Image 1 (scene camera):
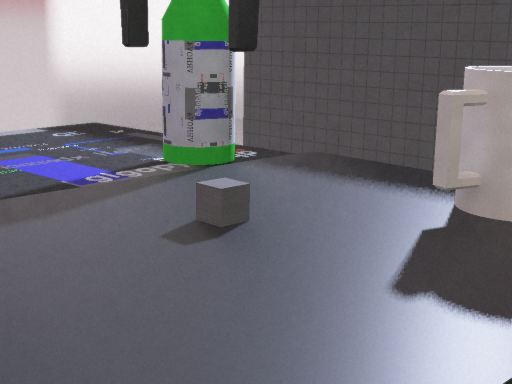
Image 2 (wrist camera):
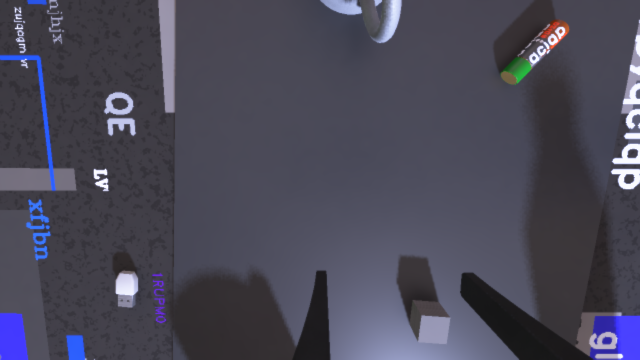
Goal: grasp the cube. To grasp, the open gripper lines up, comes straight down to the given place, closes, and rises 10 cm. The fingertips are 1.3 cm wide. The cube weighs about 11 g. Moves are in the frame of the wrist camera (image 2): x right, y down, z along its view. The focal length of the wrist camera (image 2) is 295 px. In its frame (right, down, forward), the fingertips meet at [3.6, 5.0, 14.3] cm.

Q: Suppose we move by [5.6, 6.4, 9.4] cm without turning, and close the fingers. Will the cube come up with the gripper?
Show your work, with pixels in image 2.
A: Open fingertips: [393, 320] and [474, 321]
Their height above the table: 1.8 cm
Way in: clear.
The fingers overlap it by 0.5 cm from their tips.
Width at the pads: 2.2 cm
Once gripped, the pads press on it head-on.
Weight: about 11 g
Center of mass: [428, 321], 0.4 cm horizontally from the middle of where it's gripped
The pads can hold that.
Answer: Yes.

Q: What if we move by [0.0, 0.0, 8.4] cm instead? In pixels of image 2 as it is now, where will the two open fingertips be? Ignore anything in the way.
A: [324, 244] and [408, 245]

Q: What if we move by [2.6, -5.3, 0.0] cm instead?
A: [380, 172] and [514, 174]

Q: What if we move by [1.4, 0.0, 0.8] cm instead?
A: [353, 276] and [480, 277]

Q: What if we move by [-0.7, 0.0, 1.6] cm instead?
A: [312, 271] and [433, 273]
